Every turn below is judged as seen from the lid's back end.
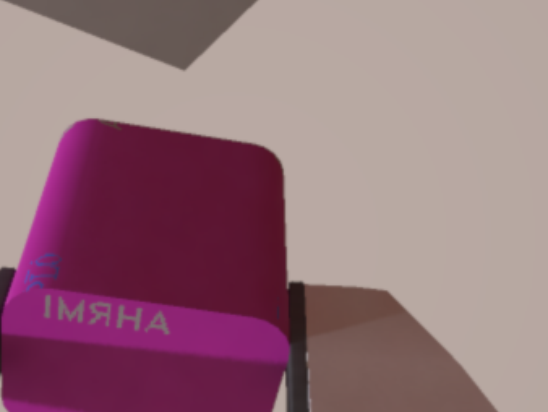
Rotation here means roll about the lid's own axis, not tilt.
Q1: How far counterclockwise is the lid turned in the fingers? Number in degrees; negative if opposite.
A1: -7.9
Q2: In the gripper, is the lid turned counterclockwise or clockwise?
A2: Clockwise
